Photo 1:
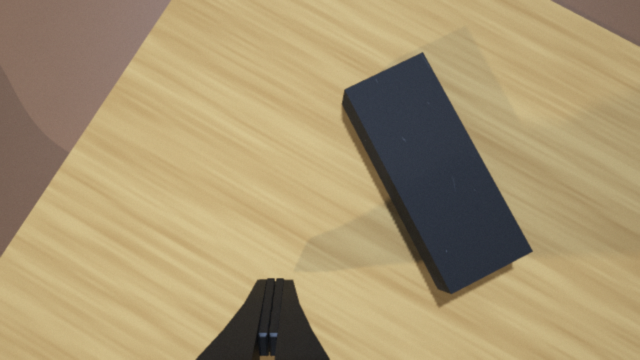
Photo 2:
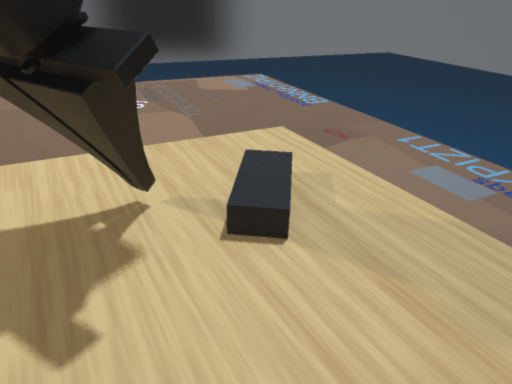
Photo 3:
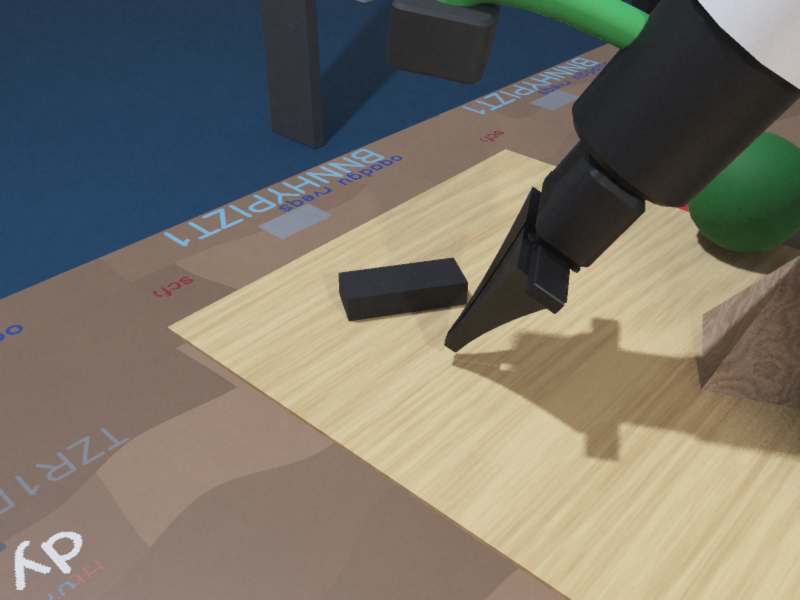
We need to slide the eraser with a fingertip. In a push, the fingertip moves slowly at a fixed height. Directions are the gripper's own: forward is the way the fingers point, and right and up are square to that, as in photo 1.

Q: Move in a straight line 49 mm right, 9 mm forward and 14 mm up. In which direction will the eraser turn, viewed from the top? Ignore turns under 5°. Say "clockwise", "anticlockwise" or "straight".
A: anticlockwise

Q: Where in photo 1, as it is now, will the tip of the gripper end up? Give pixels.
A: [462, 225]

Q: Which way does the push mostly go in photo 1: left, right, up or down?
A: right

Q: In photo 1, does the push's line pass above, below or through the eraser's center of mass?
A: Below it

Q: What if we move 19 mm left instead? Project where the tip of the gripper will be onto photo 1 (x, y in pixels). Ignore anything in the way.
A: [203, 287]

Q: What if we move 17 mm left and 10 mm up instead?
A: [207, 253]
